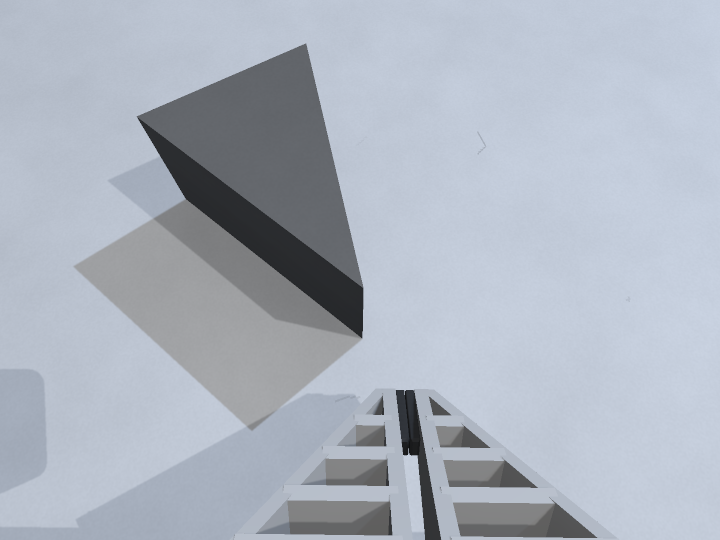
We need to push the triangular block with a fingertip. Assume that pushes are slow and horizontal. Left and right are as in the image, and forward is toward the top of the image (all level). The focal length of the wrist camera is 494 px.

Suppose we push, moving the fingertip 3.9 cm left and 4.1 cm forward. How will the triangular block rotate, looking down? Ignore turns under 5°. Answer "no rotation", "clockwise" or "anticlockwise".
no rotation
